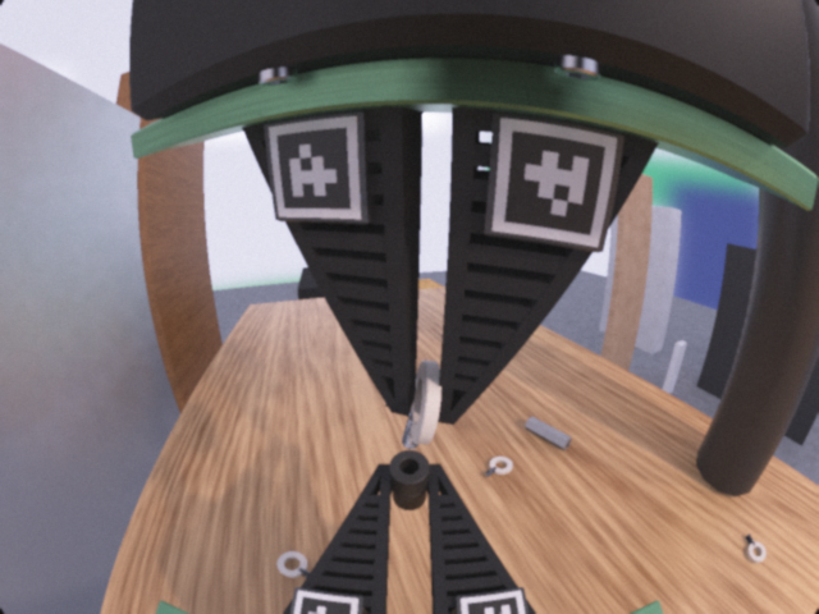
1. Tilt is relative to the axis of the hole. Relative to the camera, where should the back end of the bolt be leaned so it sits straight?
Away from the camera

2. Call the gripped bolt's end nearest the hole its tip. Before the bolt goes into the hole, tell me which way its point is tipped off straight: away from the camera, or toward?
Away

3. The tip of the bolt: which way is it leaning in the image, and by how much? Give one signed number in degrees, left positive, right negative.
10°

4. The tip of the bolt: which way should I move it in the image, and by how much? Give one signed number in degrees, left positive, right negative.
-10°

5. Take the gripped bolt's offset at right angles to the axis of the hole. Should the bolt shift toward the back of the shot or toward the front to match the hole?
Toward the front
